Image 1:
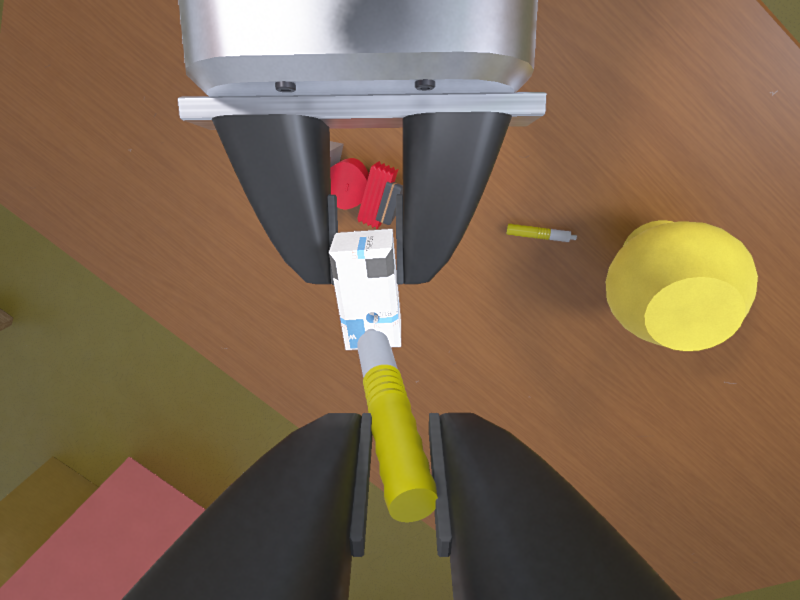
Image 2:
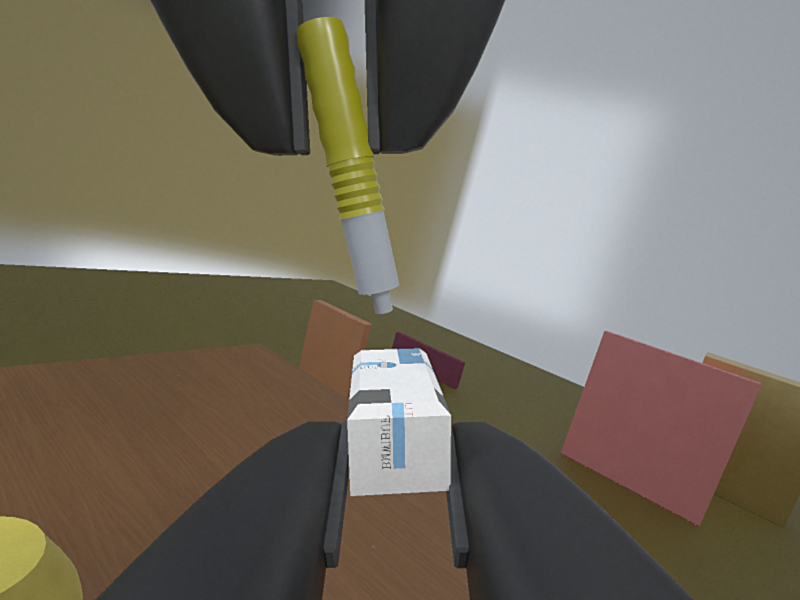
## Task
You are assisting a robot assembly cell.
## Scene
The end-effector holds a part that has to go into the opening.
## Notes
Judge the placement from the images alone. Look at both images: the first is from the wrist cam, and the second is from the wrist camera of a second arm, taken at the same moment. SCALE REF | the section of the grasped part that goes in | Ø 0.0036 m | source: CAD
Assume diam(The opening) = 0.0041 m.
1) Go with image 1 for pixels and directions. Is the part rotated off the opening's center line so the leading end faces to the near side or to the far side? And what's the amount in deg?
Far side, 3°
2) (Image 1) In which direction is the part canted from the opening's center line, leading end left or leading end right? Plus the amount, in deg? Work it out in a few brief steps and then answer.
Leading end at (370,333)
50 mm back along its center line: (410,492)
If it were straight, that would be at (353,501)
The difference has a component of 55.3 px right
At about 5.85 px/mm, that's 55.3 / 5.85 = 9.5 mm
Its back end leans asin(9.5 / 50) = 11° that way, so its leading end points left
Final answer: Left, 11°
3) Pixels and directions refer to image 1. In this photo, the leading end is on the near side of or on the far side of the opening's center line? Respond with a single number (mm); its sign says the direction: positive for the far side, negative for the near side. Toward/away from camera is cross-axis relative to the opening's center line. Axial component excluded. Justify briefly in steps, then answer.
Image 1: leading end at (370,333), opening at (372,318)
Image 2: leading end at (384,311), opening at (387,364)
Let g be the gap along the axis, d the offset away from image 1's camera, and s the offset to the right in image 1
s ≈ -0.1 mm
In image 1 it looks 4.3 mm out along the axis: 0.54 g + 0.84 d = 4.3
In image 2 it looks 10.6 mm out along the axis: 0.94 g + 0.33 d + 0.05 s = 10.6
Solving: g = 12.2 mm, d = -2.8 mm
Final answer: -2.8
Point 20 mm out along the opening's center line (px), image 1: (368,360)
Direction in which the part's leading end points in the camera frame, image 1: [-0.19, -0.47, 0.86]
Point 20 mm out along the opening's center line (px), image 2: (385,271)
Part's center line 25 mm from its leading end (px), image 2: (355,186)
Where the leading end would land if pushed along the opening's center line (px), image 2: (385,369)
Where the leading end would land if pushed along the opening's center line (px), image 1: (373,309)
